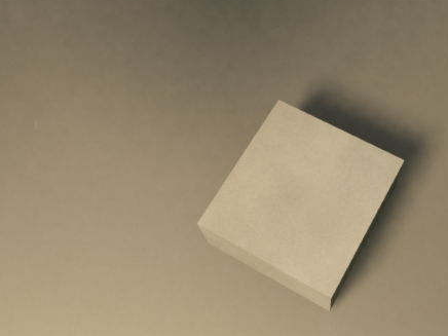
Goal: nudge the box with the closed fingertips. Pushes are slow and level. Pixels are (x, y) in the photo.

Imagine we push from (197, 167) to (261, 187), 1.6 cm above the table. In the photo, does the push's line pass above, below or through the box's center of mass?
Through it

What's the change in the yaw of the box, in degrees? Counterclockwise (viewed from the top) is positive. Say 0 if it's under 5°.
0
